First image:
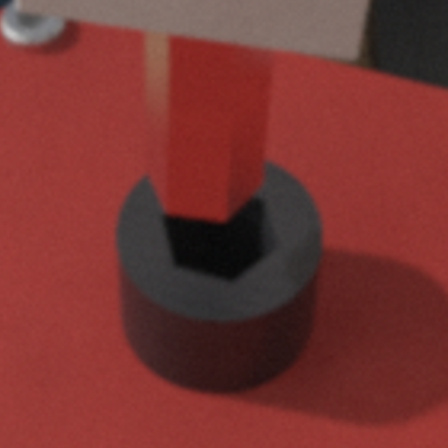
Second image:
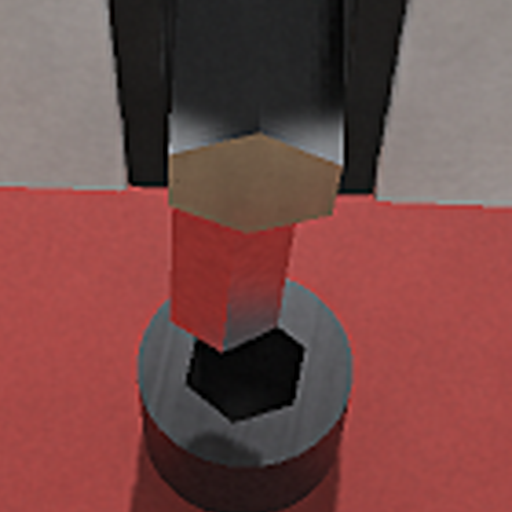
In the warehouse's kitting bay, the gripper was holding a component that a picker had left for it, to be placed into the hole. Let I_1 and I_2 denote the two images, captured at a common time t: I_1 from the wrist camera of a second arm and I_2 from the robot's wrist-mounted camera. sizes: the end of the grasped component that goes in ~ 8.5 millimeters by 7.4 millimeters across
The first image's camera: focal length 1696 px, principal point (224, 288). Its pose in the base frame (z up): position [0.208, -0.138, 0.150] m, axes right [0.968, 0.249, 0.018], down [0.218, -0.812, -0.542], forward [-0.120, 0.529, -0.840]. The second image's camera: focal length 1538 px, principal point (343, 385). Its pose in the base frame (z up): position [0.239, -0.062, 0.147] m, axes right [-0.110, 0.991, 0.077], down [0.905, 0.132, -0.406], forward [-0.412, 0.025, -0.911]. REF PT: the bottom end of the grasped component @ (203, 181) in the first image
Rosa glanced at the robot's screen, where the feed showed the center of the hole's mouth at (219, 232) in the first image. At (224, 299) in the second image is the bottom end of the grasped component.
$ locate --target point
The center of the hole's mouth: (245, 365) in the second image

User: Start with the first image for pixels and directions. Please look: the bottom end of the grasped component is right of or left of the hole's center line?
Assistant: left

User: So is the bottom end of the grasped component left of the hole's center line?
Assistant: yes

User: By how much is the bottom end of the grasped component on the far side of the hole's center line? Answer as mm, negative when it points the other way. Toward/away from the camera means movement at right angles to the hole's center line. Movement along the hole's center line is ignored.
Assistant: -1.5

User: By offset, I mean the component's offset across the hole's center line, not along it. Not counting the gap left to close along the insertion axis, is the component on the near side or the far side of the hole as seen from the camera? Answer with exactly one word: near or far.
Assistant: near

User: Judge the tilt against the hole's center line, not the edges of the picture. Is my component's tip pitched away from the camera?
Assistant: No.

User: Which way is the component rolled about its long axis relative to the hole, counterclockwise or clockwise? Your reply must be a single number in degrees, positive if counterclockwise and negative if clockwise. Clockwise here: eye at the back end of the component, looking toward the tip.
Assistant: +9

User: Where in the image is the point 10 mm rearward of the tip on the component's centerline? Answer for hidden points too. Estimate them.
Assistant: (207, 88)

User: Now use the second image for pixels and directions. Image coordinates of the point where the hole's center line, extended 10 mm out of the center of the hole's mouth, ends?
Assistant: (248, 304)

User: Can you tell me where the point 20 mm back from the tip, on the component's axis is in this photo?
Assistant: (240, 144)

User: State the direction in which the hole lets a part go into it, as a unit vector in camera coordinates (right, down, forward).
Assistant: [-0.08, 0.41, 0.91]

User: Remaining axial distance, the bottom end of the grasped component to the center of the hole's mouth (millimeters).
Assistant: 8.6 mm

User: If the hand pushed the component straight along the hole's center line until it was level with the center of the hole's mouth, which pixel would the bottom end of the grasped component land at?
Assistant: (223, 352)

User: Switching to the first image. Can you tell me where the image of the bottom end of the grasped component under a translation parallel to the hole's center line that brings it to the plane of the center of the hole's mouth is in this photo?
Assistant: (203, 248)

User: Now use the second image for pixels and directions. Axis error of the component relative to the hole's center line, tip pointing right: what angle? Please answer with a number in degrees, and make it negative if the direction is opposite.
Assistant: -2
